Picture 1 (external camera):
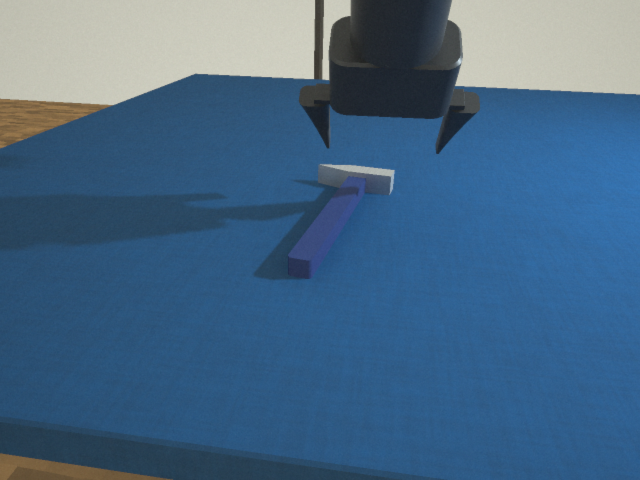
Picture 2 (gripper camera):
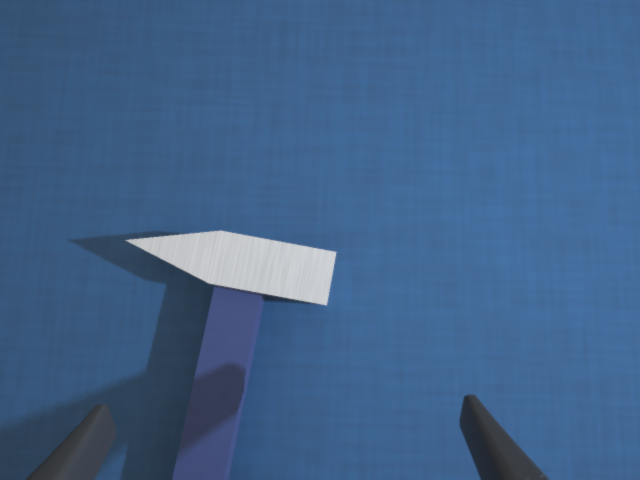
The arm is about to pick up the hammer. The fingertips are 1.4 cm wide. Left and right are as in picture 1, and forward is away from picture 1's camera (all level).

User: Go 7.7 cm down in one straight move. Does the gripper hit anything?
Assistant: Yes.
